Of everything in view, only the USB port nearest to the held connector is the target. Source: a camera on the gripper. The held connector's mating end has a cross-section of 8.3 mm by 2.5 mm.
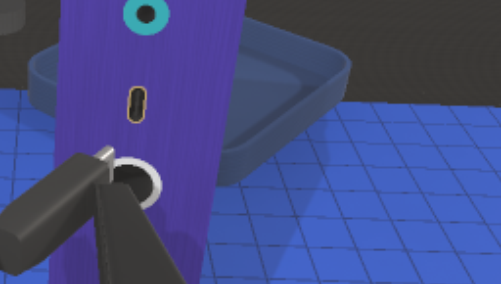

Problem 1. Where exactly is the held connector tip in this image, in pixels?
[109, 163]
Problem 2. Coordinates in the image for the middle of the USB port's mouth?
[136, 104]
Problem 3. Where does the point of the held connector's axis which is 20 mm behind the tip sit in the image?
[55, 208]
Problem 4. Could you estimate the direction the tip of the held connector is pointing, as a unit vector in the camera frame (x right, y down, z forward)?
[0.55, -0.39, 0.74]
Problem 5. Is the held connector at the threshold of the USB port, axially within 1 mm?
No
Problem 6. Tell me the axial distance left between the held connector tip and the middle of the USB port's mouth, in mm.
30
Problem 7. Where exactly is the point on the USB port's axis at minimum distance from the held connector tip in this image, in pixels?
[127, 179]
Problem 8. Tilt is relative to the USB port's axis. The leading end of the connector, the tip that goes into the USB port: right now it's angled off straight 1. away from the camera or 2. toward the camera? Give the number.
1
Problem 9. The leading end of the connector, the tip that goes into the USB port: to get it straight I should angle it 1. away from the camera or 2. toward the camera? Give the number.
2
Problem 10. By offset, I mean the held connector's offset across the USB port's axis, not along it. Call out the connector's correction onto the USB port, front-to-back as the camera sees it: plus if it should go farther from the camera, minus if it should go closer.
+3 mm
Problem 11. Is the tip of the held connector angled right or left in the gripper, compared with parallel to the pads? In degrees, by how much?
34° right
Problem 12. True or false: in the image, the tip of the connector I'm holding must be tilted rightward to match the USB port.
False
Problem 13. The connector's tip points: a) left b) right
b
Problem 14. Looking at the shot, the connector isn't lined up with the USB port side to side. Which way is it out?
Left
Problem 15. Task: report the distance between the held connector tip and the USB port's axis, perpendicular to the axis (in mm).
5
